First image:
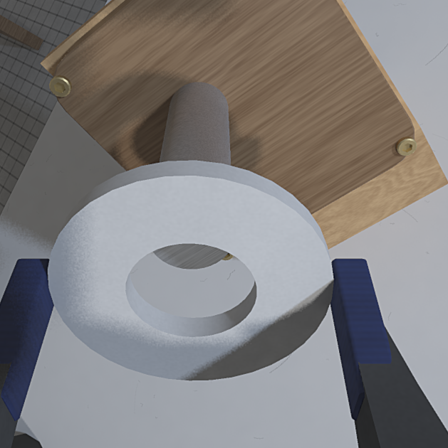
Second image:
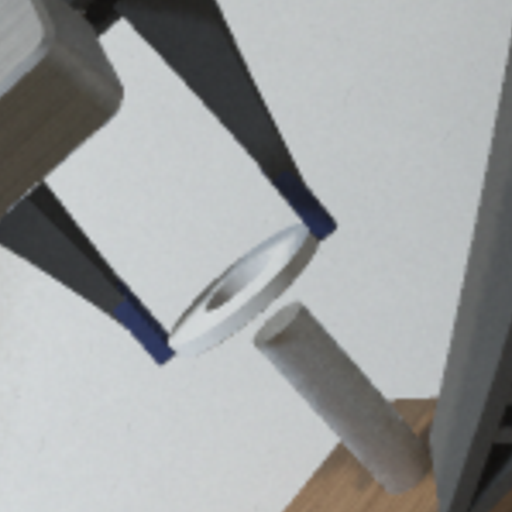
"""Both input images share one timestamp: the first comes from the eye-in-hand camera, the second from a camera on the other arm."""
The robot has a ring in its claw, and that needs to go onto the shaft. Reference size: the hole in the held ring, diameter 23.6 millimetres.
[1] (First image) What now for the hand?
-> It's lined up and straight, so push it straight on.
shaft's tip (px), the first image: (190, 236)
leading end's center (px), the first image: (192, 274)
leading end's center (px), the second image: (248, 295)
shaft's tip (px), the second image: (277, 322)
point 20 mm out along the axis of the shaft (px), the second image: (230, 271)
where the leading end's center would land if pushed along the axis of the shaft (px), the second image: (274, 324)
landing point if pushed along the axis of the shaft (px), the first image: (194, 236)
